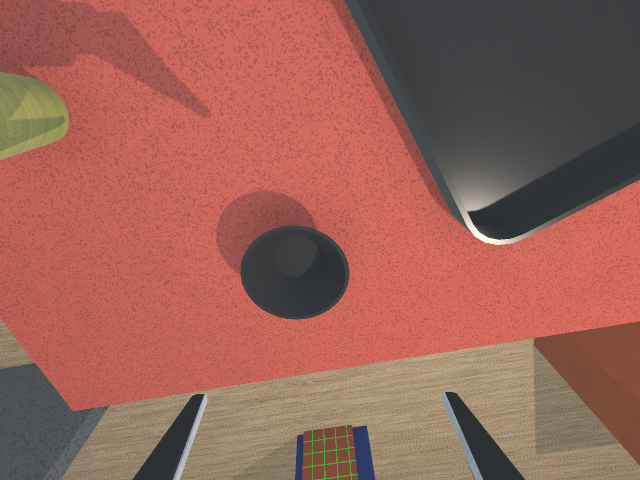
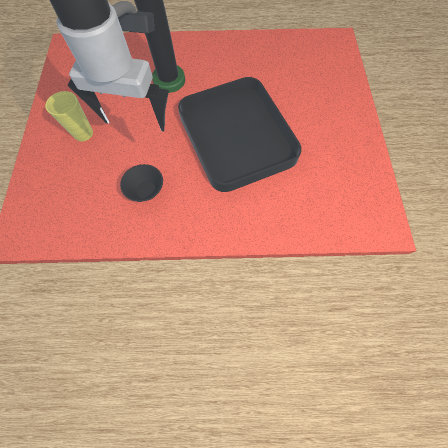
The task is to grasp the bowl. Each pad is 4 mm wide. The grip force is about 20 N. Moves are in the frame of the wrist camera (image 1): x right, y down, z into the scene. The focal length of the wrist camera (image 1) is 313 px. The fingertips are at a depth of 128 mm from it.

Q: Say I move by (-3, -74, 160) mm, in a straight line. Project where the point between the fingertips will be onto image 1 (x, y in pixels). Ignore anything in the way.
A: (319, 229)

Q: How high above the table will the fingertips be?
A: 9 mm

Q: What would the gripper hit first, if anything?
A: The bowl

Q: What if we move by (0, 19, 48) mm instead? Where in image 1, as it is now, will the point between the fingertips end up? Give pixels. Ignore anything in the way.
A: (323, 387)

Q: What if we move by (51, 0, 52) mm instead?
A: (412, 350)

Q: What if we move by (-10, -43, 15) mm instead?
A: (303, 284)
